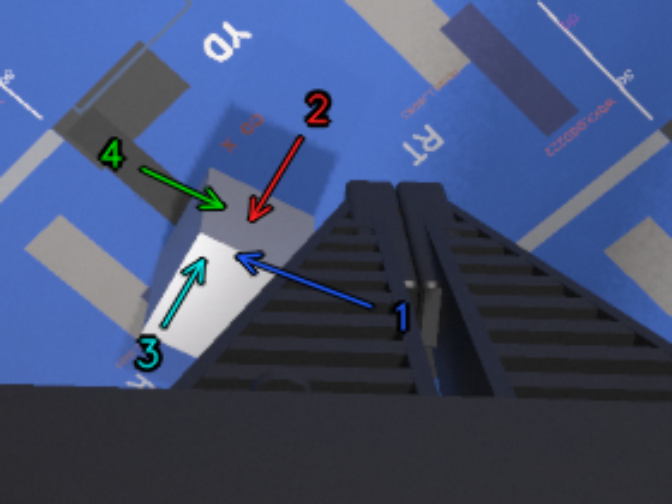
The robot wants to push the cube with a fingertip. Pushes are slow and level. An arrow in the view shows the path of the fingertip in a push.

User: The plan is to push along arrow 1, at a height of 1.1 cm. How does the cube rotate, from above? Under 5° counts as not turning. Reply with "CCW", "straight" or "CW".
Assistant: straight
